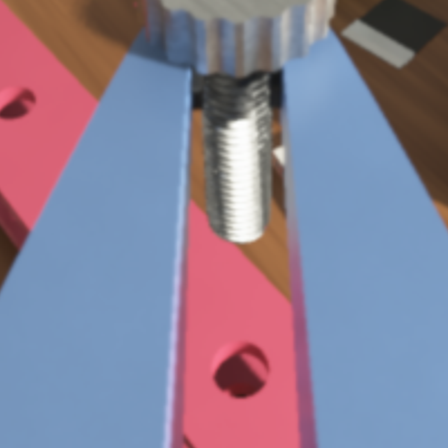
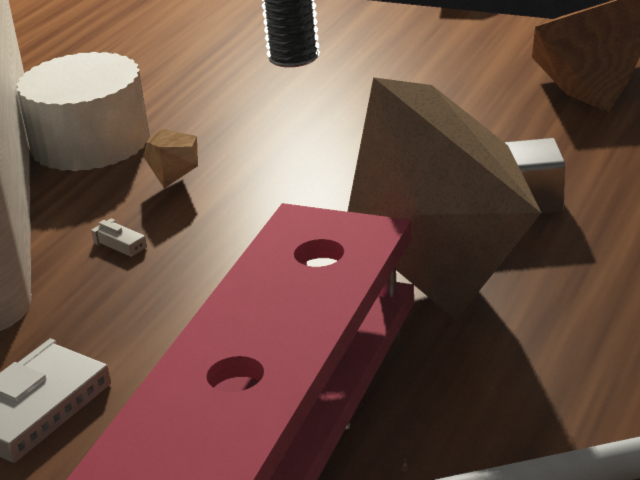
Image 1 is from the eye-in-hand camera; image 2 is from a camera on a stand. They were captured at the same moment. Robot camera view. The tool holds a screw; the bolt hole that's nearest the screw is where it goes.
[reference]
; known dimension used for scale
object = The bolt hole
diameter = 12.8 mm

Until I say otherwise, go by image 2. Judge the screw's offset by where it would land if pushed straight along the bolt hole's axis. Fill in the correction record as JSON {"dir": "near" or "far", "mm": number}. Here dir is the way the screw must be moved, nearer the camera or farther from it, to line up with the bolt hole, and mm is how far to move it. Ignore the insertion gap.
{"dir": "far", "mm": 1}

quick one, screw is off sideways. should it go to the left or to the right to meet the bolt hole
to the right

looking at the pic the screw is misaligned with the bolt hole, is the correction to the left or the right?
to the right
